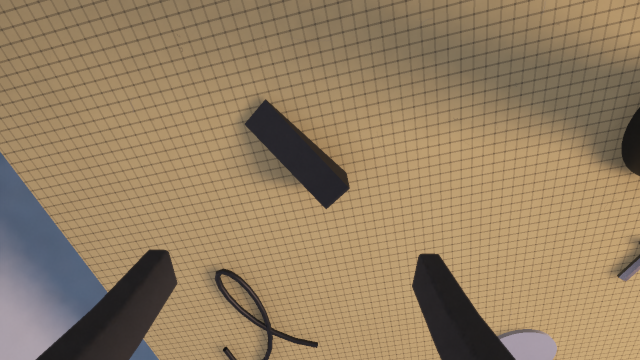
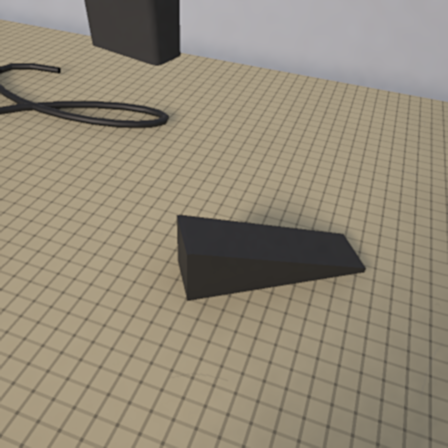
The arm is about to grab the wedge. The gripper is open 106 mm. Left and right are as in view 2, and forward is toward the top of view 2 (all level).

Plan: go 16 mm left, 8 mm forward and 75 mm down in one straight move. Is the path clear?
Yes.
